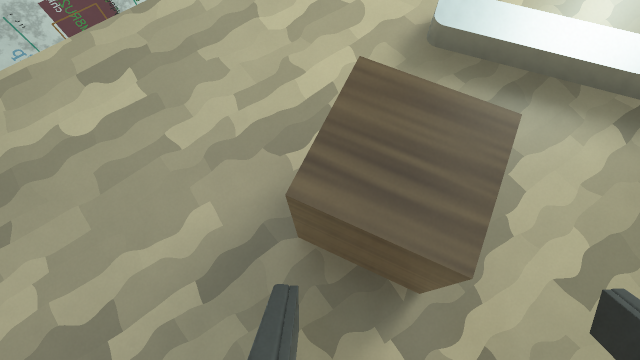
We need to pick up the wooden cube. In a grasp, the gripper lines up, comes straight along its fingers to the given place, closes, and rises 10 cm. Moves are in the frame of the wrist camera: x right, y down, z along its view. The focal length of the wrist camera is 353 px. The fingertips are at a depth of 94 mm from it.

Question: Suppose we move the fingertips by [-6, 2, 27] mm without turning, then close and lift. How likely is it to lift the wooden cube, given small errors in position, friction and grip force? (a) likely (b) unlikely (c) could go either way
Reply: b
